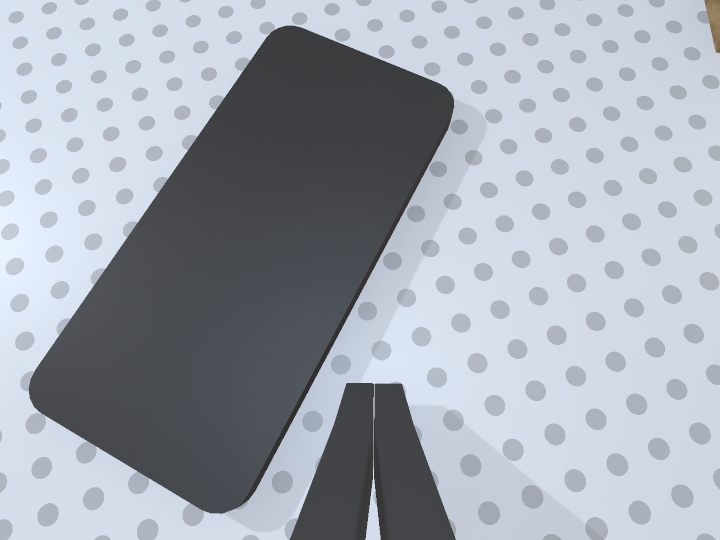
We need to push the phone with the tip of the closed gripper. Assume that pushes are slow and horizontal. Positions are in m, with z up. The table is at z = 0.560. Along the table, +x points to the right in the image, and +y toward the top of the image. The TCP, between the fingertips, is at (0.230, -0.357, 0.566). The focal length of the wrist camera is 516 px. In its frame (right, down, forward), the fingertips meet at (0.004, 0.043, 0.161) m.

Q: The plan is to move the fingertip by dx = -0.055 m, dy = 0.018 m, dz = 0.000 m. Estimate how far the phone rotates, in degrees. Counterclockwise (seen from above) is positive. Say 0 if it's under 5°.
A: -25

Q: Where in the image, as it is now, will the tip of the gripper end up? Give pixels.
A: (205, 351)

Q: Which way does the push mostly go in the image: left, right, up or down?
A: left

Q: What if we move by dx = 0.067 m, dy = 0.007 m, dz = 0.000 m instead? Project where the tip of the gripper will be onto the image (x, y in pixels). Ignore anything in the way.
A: (588, 384)

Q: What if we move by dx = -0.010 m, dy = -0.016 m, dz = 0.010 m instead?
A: (340, 463)

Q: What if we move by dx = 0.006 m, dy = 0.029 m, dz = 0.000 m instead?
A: (391, 317)
